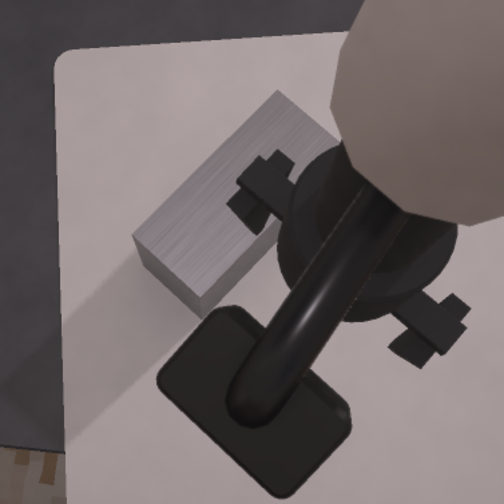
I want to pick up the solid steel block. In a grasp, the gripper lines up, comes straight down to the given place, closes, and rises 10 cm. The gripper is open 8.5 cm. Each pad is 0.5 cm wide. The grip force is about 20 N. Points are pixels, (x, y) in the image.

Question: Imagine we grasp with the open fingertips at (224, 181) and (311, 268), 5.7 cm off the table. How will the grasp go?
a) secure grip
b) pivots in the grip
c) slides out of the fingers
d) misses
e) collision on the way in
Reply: e
